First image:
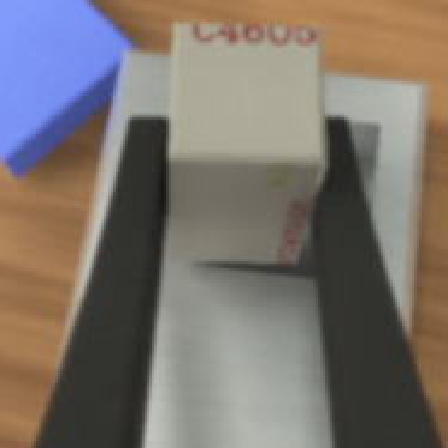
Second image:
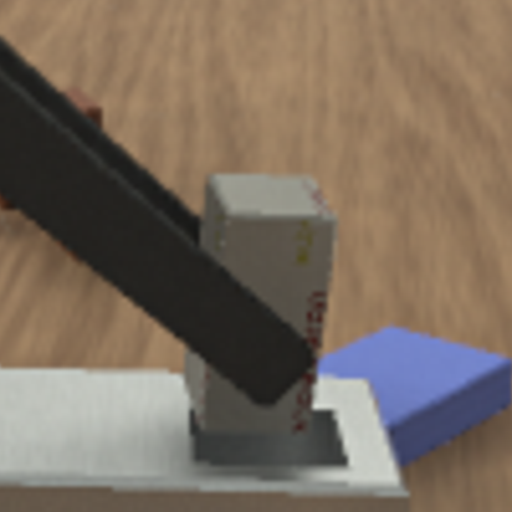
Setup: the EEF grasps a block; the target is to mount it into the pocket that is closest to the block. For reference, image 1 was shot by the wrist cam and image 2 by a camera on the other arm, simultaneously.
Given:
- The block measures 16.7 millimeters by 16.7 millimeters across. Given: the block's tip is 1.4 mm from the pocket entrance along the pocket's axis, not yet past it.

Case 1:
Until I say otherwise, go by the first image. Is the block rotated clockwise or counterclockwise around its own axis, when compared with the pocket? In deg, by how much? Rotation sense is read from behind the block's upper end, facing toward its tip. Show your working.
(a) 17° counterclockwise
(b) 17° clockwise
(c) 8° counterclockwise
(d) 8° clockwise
Across its tip, its midline runs from [175, 202] to [289, 205]
Matched to the pocket, that would run from [175, 194] to [288, 212]
So it's rolled about 8° counterclockwise
Answer: c
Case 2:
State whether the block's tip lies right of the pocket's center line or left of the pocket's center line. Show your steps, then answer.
Tip at [232, 203], pocket at [289, 192]
Gap along the axis ≈ 1.4 mm
Pushed straight in, it lands at [232, 206]
Its miss has a component of 58.0 px left
Scale that way ≈ 7.33 px/mm
Offset = 58.0 / 7.33 = 7.9 mm
Answer: left
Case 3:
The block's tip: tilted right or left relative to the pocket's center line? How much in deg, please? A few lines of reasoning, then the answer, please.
Tip at [232, 203]
30 mm back along its center line: [245, 110]
If it were straight, that would be at [214, 122]
The difference has a component of 31.8 px right
At about 8.89 px/mm, that's 31.8 / 8.89 = 3.6 mm
Its upper end leans asin(3.6 / 30) = 7° that way, so its tip points left
Answer: 7° left
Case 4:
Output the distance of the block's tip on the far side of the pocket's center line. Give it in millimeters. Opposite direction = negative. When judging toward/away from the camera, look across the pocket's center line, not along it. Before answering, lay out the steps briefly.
The first image: tip at [232, 203], pocket at [289, 192]
The second image: tip at [244, 408], pocket at [266, 436]
Let g be the gap along the axis, d the offset away from the first image's camera, and s the offset to the right in the first image
s ≈ -7.9 mm
In the first image it looks -1.0 mm out along the axis: 0.31 g + 0.95 d + 0.08 s = -1.0
In the second image it looks 4.0 mm out along the axis: 0.93 g + 0.13 d - 0.35 s = 4.0
Solving: g = 1.4 mm, d = -0.9 mm
Answer: -0.9
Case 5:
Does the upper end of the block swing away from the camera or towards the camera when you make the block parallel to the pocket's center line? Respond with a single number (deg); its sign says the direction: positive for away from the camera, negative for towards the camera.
-2
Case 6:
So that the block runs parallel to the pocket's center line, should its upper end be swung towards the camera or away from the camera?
towards
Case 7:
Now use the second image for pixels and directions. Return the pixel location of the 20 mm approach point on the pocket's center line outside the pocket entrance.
[273, 309]
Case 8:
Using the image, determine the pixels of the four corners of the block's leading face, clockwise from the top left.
[186, 383], [282, 386], [303, 434], [203, 431]
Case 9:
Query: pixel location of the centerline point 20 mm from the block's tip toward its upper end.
[259, 289]
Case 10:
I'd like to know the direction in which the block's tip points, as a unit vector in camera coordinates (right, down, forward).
[-0.11, 0.95, 0.29]
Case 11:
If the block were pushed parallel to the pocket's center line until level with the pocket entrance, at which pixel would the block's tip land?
[243, 417]
